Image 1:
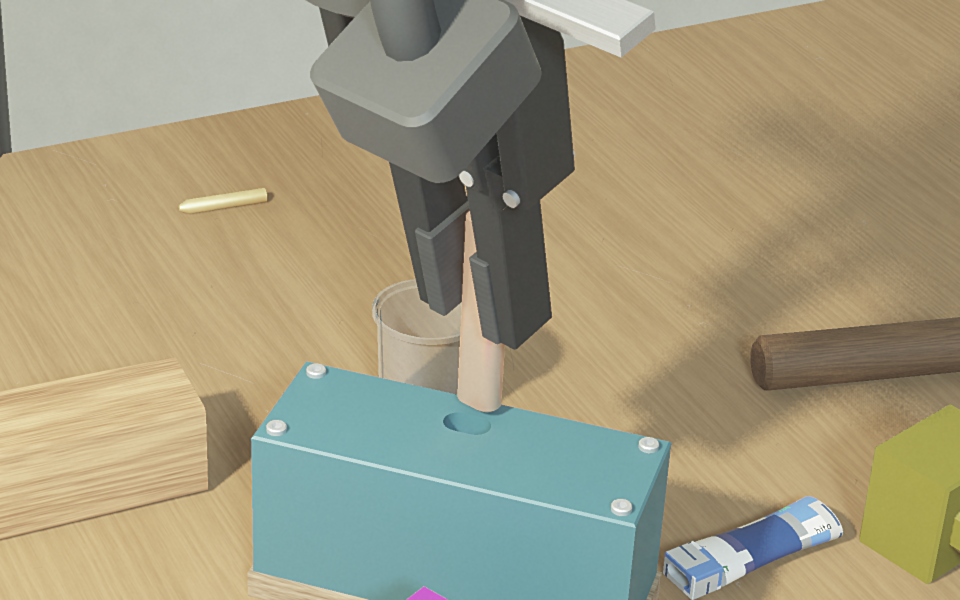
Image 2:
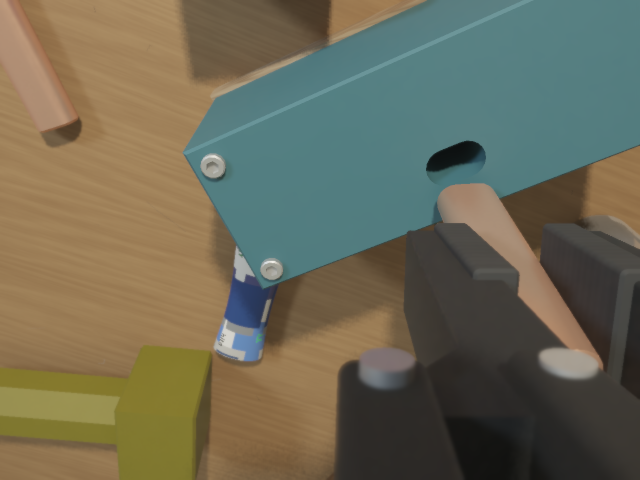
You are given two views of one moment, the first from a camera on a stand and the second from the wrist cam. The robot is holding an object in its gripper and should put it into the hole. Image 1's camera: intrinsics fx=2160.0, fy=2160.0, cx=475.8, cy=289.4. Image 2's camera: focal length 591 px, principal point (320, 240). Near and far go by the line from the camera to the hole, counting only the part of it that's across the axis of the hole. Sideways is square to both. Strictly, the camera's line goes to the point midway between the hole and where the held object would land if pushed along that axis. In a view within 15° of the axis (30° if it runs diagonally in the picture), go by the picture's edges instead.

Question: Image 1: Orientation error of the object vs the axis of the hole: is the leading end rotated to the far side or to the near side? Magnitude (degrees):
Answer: 0°
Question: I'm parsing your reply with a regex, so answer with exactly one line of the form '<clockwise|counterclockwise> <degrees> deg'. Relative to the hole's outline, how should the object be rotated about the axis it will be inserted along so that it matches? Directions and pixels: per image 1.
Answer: counterclockwise 20 deg
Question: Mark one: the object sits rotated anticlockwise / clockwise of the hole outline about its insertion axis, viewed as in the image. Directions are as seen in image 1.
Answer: clockwise
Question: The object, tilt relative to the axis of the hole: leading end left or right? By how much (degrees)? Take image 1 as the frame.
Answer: 0°
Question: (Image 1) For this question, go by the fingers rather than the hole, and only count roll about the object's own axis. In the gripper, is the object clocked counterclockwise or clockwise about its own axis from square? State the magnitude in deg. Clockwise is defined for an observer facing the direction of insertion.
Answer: 4° counterclockwise
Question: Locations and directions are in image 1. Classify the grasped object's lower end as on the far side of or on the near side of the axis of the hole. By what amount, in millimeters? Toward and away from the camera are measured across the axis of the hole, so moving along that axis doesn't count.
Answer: 8.1 mm to the far side
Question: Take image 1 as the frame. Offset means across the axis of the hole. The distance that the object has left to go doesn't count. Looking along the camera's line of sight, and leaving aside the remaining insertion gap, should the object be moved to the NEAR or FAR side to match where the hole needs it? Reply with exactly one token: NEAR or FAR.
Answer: NEAR
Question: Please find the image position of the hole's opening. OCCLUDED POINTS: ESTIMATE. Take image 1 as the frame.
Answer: (467, 423)
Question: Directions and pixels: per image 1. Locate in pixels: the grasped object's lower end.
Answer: (479, 401)
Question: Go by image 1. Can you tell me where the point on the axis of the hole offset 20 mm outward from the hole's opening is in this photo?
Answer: (469, 366)
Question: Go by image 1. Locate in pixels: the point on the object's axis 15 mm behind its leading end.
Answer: (481, 359)
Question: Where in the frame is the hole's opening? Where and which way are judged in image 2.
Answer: (455, 163)
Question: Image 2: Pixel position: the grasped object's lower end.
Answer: (465, 199)
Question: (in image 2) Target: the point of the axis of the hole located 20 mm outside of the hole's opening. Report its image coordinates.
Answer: (475, 198)
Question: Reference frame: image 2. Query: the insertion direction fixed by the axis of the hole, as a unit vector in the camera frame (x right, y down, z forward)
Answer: [0.00, -0.47, 0.88]
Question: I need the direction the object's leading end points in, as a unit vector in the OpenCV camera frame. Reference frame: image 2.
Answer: [0.00, -0.47, 0.88]
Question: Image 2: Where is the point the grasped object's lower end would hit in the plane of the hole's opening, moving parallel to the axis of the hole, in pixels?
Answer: (463, 195)
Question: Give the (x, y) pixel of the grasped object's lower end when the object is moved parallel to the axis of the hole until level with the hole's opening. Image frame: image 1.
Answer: (478, 408)
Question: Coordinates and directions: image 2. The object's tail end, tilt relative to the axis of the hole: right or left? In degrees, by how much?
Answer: 0°
